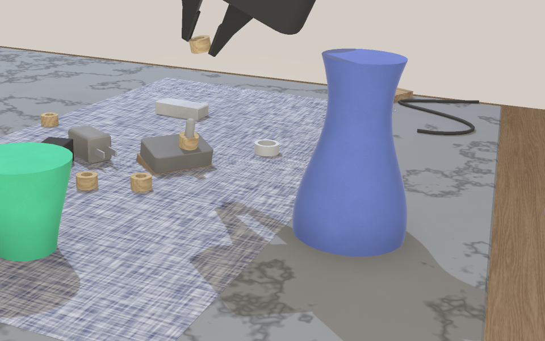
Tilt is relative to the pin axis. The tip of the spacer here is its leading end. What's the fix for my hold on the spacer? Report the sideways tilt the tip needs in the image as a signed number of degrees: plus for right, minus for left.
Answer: -18°
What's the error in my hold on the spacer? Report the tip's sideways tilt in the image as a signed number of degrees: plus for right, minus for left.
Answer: 18°
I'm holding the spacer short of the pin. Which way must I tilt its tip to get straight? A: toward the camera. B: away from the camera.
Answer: B
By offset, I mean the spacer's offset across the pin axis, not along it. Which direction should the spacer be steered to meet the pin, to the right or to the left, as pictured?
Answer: It should be steered to the left.
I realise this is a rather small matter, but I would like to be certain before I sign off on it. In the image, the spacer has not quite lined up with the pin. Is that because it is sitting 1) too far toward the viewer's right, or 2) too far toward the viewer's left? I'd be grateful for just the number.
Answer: 1
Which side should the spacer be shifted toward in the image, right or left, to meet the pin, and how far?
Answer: Left, 2.1 mm
